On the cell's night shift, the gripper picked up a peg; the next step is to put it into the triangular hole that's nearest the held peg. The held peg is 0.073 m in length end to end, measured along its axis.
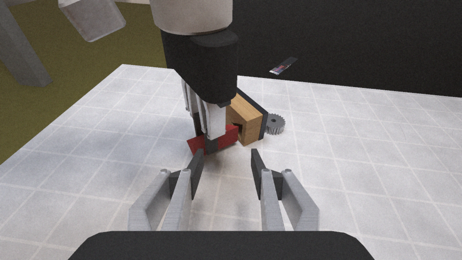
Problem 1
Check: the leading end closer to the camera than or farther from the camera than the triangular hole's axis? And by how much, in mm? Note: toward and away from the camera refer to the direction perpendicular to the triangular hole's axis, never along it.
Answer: Can't tell exactly from this view: probably between 6.0 mm closer and 9.0 mm farther. I'd look again from closer, or from another side.
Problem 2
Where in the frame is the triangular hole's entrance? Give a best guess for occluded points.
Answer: (238, 129)
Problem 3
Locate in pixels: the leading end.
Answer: (234, 130)
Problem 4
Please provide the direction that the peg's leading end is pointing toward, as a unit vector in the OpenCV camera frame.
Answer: [0.84, -0.34, 0.42]
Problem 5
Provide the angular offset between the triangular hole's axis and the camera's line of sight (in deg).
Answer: 63°
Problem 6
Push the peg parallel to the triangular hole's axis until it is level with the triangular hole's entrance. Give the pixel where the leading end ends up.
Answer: (238, 129)
